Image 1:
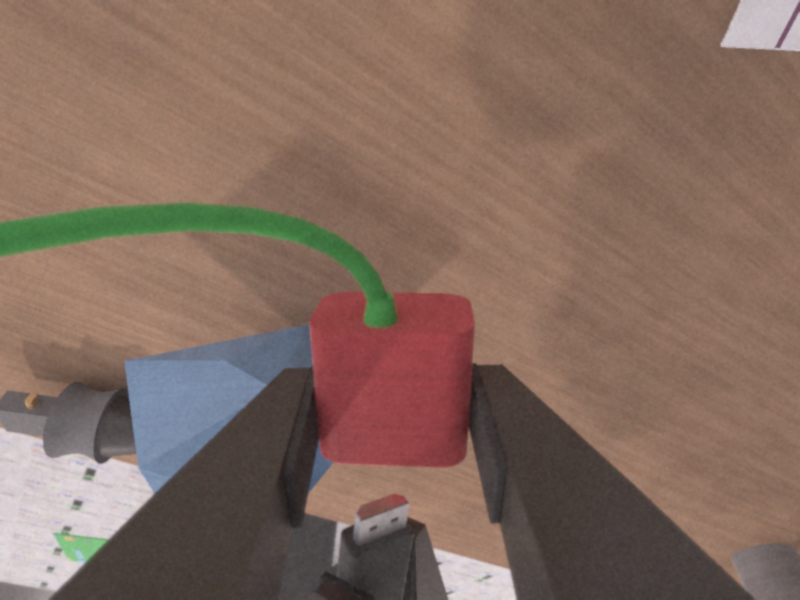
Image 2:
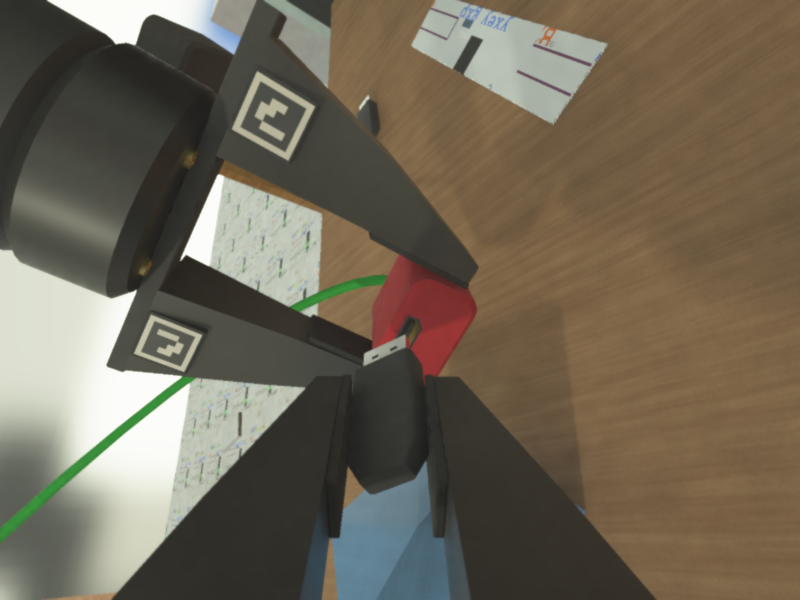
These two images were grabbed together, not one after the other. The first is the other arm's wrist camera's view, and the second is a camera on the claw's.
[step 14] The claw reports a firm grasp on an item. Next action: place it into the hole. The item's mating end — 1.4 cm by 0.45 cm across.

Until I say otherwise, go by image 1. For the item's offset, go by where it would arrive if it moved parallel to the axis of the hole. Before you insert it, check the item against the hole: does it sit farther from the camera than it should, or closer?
Closer
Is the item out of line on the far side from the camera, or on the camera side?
On the camera side, 6.6 mm.
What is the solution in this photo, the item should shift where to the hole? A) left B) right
B
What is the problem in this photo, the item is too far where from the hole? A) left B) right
A
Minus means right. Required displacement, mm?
-0.9 mm
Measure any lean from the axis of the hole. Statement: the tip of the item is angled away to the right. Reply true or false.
true
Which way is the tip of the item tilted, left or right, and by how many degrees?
Right, 7 degrees
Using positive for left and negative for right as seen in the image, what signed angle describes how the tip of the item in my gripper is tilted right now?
-7°
